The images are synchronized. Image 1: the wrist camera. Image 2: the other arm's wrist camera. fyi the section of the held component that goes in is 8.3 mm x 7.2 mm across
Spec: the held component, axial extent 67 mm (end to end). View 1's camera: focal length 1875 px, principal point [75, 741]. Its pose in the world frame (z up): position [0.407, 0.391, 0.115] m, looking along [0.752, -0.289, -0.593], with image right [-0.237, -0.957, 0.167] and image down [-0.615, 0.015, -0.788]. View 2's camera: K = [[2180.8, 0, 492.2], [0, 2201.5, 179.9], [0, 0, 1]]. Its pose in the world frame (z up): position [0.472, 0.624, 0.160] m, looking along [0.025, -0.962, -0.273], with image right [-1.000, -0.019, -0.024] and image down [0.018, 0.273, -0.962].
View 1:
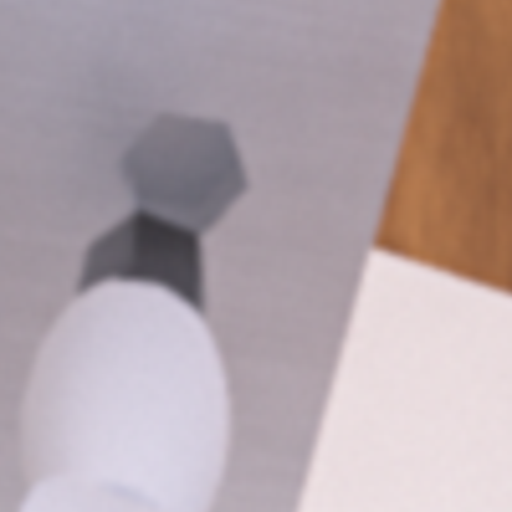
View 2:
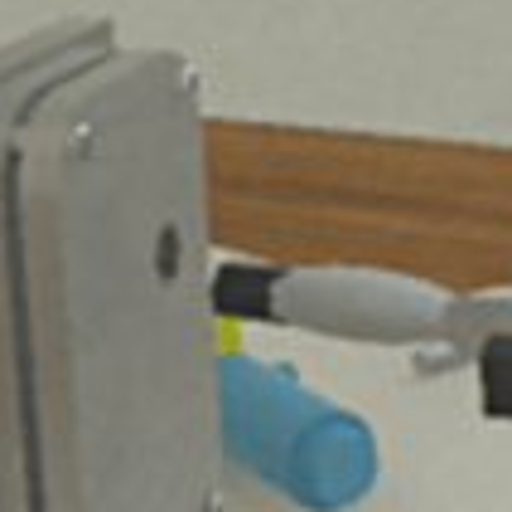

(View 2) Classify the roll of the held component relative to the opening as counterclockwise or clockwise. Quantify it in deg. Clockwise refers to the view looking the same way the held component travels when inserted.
Clockwise, 12 degrees
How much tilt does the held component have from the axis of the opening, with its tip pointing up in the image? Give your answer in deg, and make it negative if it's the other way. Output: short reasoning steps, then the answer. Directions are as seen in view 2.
Tip at [222, 287]
30 mm back along its center line: [434, 315]
If it were straight, that would be at [440, 302]
The difference has a component of 13.6 px down in the image
At about 7.88 px/mm, that's 13.6 / 7.88 = 1.7 mm
Its rear end leans asin(1.7 / 30) = 3° that way, so its tip points up in the image
Answer: +3
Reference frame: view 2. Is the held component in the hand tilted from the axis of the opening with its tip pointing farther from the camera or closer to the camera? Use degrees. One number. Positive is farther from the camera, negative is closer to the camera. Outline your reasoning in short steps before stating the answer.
If it were straight, the held component would be seen about 68° from end-on
It's seen about 64° from end-on
Its rear end leans 68 - 64 = 4° closer to the camera, so its tip points farther from the camera
Answer: +4
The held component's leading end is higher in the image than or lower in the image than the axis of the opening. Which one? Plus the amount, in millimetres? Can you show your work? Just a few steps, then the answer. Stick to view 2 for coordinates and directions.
Tip at [222, 287], opening at [168, 254]
Gap along the axis ≈ 8.3 mm
Pushed straight in, it lands at [164, 283]
Its miss has a component of 29.3 px down in the image
Scale that way ≈ 7.57 px/mm
Offset = 29.3 / 7.57 = 3.9 mm
Answer: Lower, 3.9 mm
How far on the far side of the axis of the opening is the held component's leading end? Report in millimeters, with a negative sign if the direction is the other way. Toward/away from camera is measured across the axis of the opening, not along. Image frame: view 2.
-0.8
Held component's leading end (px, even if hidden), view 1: [147, 268]
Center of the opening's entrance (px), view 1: [182, 175]
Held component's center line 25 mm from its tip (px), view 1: [120, 460]
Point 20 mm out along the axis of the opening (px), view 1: [198, 298]
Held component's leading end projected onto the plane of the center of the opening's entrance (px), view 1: [143, 218]
